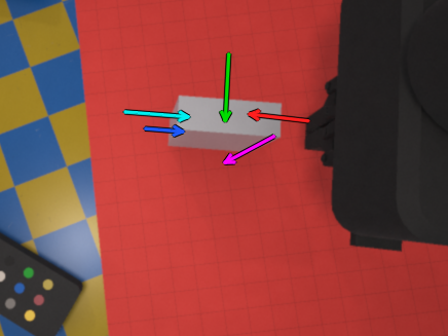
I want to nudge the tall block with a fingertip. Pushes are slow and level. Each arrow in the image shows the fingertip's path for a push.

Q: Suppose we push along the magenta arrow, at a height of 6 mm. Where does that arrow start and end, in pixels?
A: From (273, 136) to (225, 162)

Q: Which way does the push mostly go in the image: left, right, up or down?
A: left

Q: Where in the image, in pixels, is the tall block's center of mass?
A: (218, 127)

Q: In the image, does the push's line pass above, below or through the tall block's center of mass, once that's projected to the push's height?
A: Below it

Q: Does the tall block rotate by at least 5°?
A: Yes.
